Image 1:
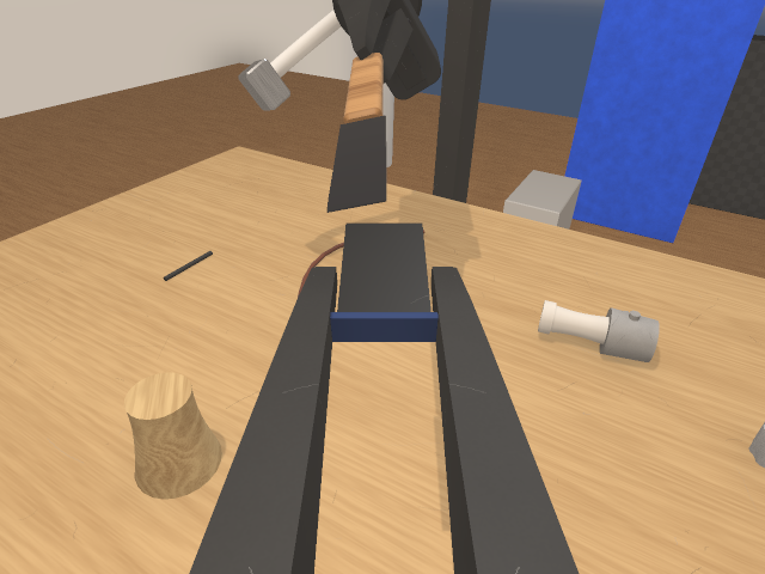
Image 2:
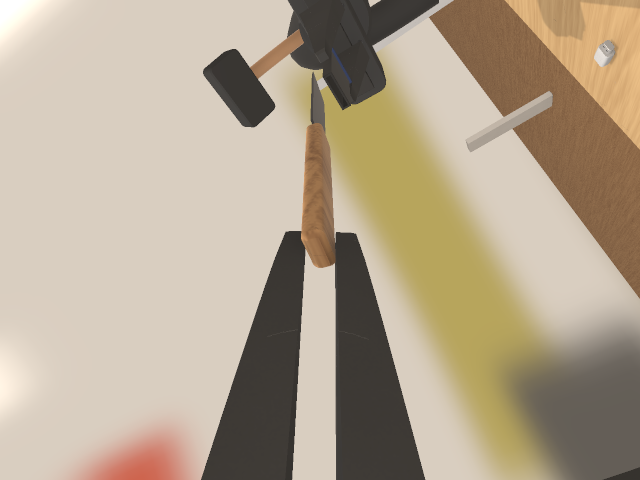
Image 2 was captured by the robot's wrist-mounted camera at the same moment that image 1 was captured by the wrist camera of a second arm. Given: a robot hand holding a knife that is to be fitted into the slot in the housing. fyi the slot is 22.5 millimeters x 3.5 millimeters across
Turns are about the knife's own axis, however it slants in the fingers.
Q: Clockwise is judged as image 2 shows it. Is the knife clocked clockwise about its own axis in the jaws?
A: no
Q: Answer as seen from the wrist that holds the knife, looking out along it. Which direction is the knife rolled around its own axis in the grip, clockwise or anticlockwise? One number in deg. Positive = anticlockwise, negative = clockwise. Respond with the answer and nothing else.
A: 20
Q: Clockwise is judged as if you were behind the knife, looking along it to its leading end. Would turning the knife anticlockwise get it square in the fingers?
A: no
